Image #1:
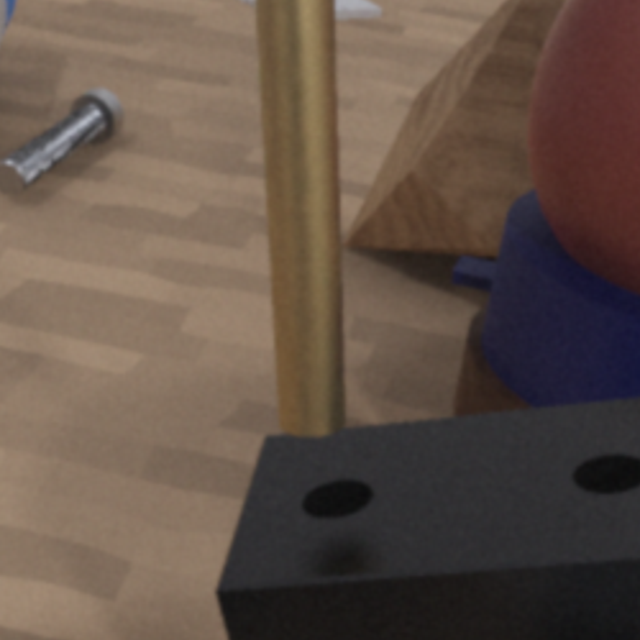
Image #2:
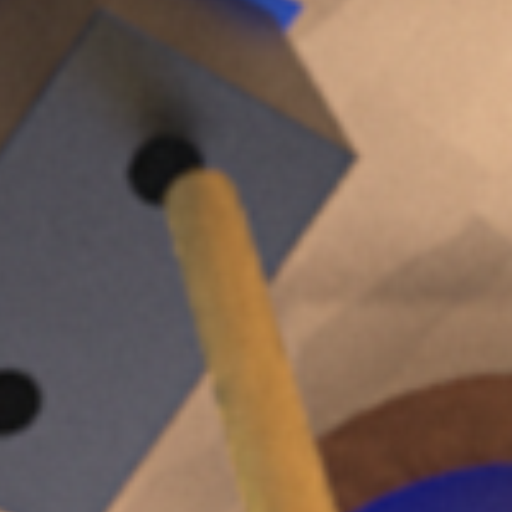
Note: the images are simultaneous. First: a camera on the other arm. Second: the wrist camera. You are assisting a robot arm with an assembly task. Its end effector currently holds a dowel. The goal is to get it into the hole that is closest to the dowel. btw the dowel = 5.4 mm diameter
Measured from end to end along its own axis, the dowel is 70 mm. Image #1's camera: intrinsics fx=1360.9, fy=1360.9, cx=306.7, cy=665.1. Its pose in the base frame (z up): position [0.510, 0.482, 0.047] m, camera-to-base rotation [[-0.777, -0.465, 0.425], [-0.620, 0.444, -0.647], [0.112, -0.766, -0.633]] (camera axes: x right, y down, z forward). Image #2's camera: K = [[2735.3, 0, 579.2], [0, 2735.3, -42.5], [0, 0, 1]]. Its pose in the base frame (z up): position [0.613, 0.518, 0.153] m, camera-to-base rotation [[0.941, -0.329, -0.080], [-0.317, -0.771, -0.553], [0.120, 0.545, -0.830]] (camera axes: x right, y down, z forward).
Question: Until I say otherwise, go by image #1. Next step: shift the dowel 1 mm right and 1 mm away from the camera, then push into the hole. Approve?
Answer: No. That move goes the wrong way. Swing the dowel's tail end 8° left, pivoting on its tip. Move the dowel 1 mm right and 1 mm towards the camera. Then slide it straight in.
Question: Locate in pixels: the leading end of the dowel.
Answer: (312, 422)
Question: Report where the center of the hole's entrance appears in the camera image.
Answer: (337, 498)
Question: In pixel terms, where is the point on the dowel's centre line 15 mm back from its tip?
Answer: (304, 233)
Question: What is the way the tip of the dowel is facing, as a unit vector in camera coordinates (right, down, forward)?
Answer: [0.04, 0.82, 0.57]
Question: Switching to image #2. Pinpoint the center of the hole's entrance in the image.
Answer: (166, 171)
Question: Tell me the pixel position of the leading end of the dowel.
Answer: (202, 202)
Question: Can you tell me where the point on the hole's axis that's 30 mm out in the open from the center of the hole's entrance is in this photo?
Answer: (243, 351)
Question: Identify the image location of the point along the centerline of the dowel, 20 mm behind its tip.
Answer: (247, 361)
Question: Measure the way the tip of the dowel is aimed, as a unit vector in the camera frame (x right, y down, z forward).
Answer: [-0.27, -0.46, 0.85]
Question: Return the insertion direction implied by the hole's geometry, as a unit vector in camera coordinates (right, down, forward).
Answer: [-0.30, -0.32, 0.90]
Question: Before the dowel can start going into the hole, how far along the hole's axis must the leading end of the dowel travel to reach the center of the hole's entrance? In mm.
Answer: 7 mm
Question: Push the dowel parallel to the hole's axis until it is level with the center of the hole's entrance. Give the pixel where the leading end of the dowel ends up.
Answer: (186, 167)
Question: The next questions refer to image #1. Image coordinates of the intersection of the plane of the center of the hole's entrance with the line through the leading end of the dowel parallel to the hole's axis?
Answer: (326, 492)
